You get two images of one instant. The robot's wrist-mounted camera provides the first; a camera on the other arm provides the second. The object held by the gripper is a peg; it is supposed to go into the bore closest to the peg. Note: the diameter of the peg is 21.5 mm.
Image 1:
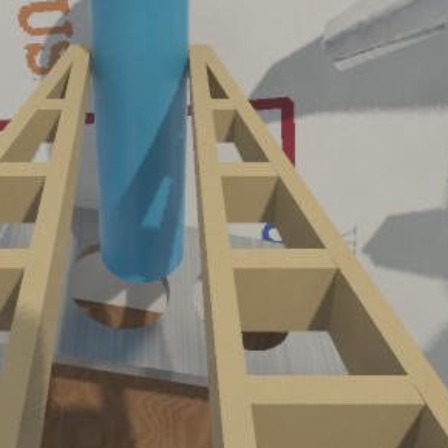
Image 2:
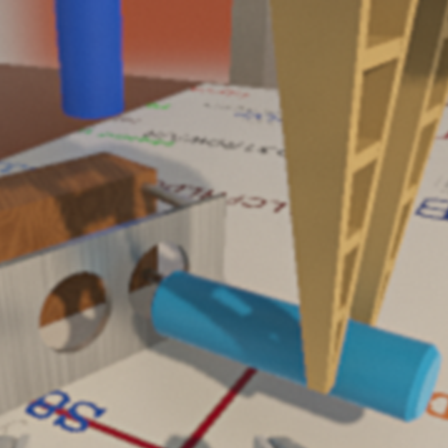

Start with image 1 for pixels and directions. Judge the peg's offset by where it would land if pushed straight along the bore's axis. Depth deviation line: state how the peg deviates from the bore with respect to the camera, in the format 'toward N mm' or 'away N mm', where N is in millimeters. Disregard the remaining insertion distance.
away 3.5 mm
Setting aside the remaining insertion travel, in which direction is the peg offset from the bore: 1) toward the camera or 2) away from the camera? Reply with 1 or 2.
2
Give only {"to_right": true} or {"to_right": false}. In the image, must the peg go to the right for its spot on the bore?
{"to_right": false}
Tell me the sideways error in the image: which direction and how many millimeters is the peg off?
Right, 3.5 mm
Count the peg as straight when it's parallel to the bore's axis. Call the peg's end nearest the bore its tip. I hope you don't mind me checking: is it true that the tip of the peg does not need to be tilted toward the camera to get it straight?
No
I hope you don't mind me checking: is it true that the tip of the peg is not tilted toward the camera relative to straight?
Yes
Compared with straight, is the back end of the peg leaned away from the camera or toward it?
Toward the camera
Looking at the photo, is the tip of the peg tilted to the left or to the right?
To the right.
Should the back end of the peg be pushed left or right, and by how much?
Right, 13°
